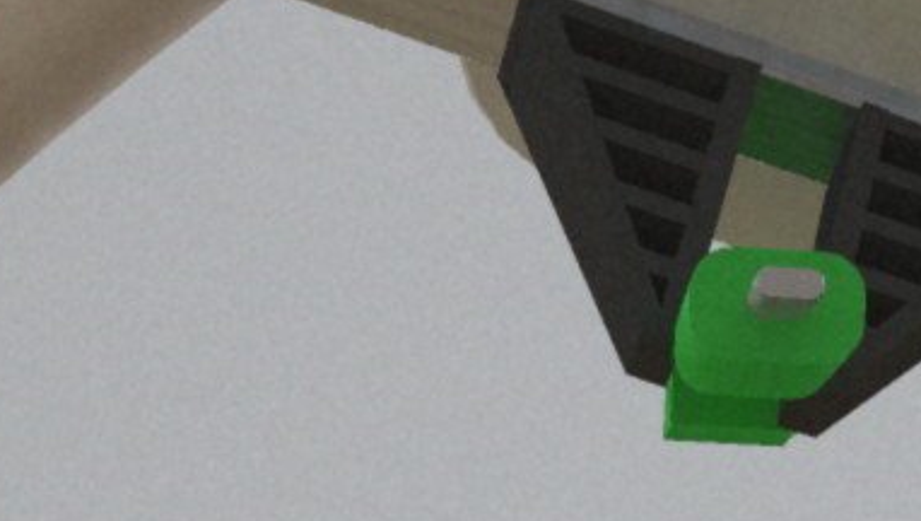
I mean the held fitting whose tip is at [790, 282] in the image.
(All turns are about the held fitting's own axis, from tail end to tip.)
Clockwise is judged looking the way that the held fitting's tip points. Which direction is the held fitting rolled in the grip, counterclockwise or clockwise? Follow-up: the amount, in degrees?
clockwise, 15°
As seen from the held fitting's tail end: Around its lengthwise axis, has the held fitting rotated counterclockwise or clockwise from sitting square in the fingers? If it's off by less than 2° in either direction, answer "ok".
clockwise
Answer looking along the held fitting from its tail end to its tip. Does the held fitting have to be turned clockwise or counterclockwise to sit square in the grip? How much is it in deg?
counterclockwise, 15°
